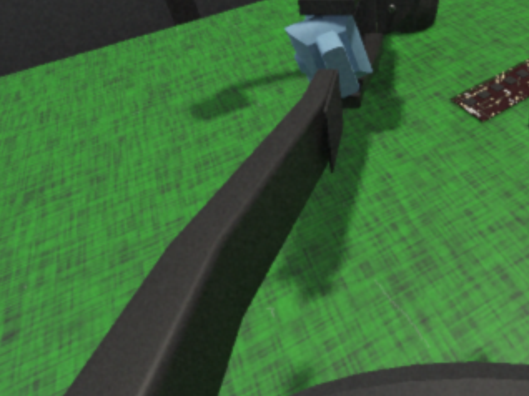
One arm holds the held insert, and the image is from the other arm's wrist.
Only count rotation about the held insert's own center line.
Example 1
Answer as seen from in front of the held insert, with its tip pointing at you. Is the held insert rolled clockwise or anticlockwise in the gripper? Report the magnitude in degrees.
16° anticlockwise

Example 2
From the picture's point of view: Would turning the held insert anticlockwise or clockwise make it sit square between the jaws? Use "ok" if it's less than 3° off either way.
clockwise

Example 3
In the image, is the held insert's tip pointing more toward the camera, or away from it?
toward
